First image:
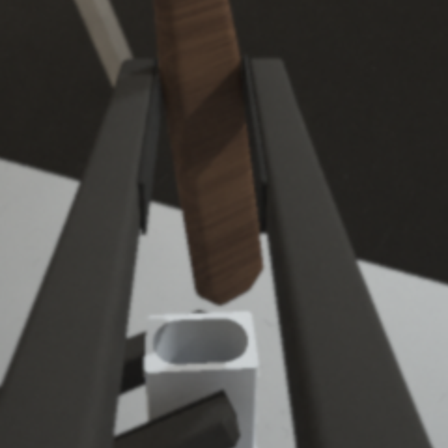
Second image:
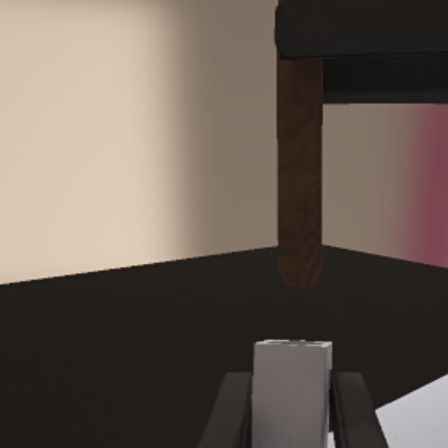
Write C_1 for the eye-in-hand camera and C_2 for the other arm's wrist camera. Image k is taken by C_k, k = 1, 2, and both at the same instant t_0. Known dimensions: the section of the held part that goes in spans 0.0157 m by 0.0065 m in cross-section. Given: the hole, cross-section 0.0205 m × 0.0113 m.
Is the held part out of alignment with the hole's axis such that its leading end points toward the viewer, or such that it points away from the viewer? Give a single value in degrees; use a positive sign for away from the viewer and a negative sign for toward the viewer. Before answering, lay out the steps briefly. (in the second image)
If it were straight, the held part would be seen about 94° from end-on
It's seen about 87° from end-on
Its rear end leans 94 - 87 = 7° toward the viewer, so its leading end points away from the viewer
So: 7

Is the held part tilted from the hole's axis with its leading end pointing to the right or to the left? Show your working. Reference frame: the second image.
Leading end at [299, 286]
30 mm back along its center line: [298, 148]
If it were straight, that would be at [304, 153]
The difference has a component of 6.1 px to the left
At about 4.51 px/mm, that's 6.1 / 4.51 = 1.4 mm
Its rear end leans asin(1.4 / 30) = 3° that way, so its leading end points to the right
So: right

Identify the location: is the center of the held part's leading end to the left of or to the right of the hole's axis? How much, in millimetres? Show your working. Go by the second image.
Leading end at [299, 286], hole at [296, 342]
Gap along the axis ≈ 12.4 mm
Pushed straight in, it lands at [296, 341]
Its miss has a component of 0.2 px to the right
Scale that way ≈ 4.56 px/mm
Offset = 0.2 / 4.56 = 0.0 mm
So: 0.0 mm

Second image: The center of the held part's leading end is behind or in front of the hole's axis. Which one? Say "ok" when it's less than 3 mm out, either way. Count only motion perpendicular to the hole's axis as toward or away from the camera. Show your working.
The second image: leading end at [299, 286], hole at [296, 342]
The first image: leading end at [231, 292], hole at [200, 340]
Let g be the gap along the axis, d the offset away from the second image's camera, and s the offset to the right in the second image
s ≈ 0.1 mm
In the second image it looks 12.7 mm out along the axis: 1.0 g + 0.04 d = 12.7
In the first image it looks 6.5 mm across the axis (right is positive): 0.99 d + 0.14 s = 6.5
Solving: g = 12.4 mm, d = 6.6 mm
So: behind

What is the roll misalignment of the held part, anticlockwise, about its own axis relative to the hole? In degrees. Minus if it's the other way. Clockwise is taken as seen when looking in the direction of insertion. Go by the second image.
28

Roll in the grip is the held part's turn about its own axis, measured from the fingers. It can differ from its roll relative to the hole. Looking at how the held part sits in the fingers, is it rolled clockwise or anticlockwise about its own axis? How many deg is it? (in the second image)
anticlockwise, 30°
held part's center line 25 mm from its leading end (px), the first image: [217, 191]
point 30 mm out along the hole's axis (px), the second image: [302, 201]
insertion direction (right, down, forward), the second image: [-0.04, 1.00, 0.01]
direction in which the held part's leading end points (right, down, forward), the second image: [0.00, 0.99, 0.12]
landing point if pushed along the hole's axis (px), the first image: [231, 336]

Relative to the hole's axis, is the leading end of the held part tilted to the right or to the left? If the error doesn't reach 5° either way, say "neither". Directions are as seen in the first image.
right

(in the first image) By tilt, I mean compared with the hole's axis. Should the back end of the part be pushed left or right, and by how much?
Right, 7°

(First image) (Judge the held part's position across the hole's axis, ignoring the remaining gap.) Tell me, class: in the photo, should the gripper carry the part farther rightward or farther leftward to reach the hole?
It should carry it farther leftward.

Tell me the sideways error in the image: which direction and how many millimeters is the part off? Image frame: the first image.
Right, 6.5 mm
